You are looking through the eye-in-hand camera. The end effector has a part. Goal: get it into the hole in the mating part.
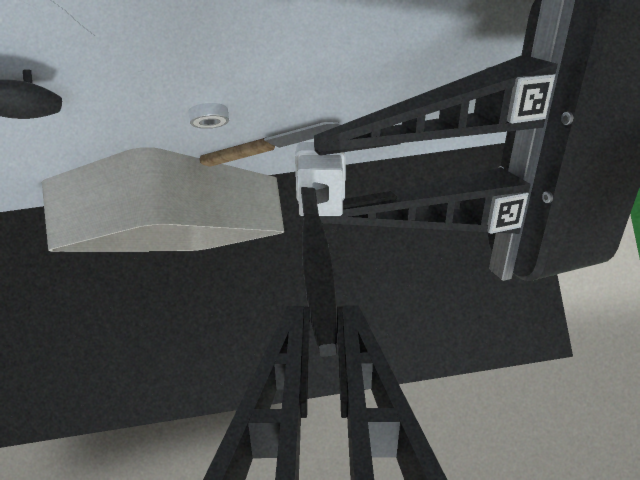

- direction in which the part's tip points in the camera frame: [-0.09, -0.65, 0.75]
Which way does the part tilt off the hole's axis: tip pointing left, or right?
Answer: left
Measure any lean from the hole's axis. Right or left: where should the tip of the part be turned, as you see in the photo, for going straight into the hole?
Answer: right
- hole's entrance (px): (320, 193)
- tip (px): (308, 194)
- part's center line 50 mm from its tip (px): (321, 299)
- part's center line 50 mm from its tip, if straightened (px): (305, 275)
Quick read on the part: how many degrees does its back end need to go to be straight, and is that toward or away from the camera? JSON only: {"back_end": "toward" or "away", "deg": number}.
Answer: {"back_end": "toward", "deg": 10}
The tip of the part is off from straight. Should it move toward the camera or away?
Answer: away
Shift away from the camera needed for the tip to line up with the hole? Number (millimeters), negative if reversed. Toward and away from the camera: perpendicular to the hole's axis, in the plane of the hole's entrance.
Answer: -0.3
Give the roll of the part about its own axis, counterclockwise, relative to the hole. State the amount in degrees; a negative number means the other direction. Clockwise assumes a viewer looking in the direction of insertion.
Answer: 4
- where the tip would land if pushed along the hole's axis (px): (308, 193)
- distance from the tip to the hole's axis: 4.2 mm
